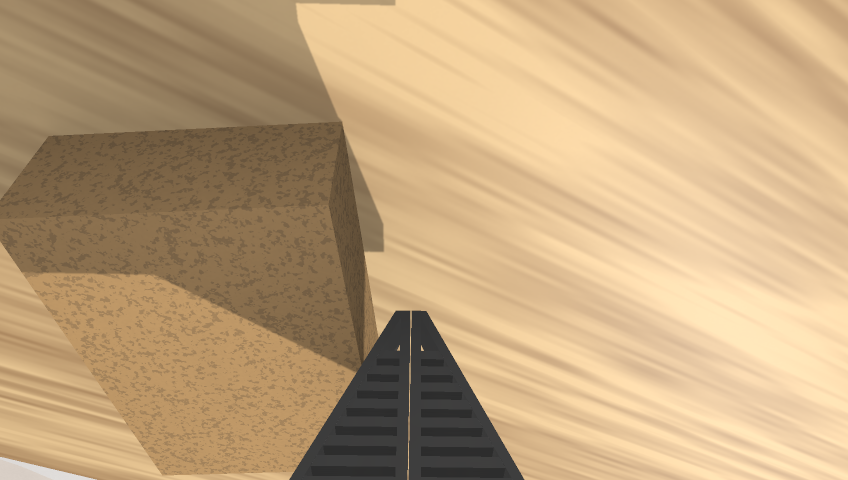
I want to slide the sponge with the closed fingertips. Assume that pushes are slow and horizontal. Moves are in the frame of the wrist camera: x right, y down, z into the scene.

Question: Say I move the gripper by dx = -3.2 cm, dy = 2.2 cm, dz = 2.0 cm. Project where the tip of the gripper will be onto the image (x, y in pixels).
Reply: (292, 395)

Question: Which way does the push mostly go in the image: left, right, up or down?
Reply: left

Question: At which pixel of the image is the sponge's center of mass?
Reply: (238, 325)

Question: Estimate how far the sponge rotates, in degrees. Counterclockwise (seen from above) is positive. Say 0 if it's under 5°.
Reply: -30

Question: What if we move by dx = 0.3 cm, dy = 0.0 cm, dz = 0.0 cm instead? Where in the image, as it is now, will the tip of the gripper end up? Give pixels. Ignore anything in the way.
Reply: (424, 323)

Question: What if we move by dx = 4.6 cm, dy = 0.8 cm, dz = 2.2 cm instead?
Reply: (584, 340)
